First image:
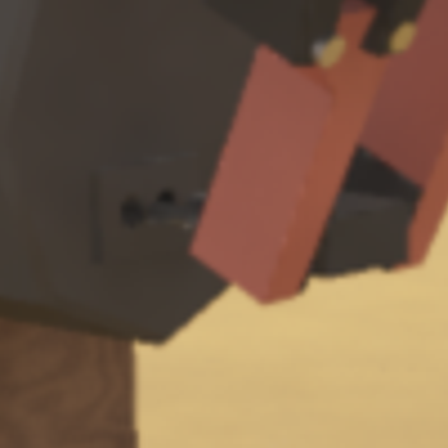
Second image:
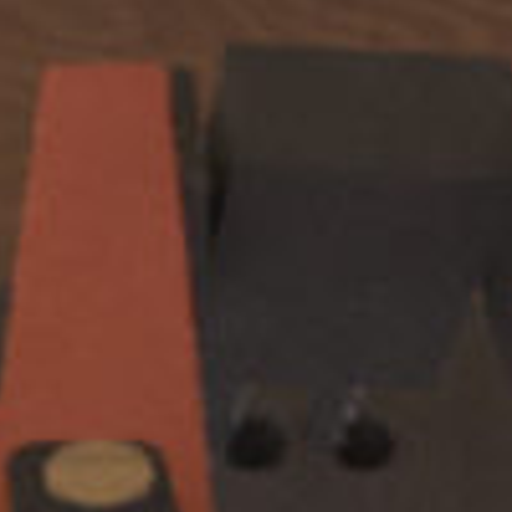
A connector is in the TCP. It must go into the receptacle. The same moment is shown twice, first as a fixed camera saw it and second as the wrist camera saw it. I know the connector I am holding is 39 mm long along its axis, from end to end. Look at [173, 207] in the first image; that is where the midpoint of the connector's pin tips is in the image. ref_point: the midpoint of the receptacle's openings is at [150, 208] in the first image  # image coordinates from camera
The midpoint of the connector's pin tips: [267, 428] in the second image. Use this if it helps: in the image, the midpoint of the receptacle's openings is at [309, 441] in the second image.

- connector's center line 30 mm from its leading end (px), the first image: [322, 233]
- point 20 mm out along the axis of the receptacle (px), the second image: [336, 297]
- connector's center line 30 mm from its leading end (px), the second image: [346, 195]
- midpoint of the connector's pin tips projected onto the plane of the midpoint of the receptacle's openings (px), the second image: [266, 439]
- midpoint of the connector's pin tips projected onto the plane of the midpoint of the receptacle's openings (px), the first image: [164, 206]
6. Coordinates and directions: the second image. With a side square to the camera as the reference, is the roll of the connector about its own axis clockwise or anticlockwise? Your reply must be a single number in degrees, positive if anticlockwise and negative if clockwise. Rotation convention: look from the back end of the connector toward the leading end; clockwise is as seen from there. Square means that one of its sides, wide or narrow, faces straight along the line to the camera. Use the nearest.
+20
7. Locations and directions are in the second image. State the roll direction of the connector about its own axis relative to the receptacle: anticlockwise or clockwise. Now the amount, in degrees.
anticlockwise, 1°
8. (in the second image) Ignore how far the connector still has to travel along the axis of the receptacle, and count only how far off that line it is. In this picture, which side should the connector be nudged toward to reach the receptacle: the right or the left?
It should be nudged toward the right.
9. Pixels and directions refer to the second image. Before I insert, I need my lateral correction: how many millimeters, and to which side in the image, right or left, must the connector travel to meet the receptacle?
3.1 mm, right
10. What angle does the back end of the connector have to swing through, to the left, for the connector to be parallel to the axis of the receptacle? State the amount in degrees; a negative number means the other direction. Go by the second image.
+5
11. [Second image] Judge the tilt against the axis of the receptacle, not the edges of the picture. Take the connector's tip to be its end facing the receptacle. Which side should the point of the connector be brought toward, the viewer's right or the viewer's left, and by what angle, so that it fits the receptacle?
The viewer's right, 5°
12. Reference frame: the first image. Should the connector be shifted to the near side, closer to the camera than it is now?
Yes
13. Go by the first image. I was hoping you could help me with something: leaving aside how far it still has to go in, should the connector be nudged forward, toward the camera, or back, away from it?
forward
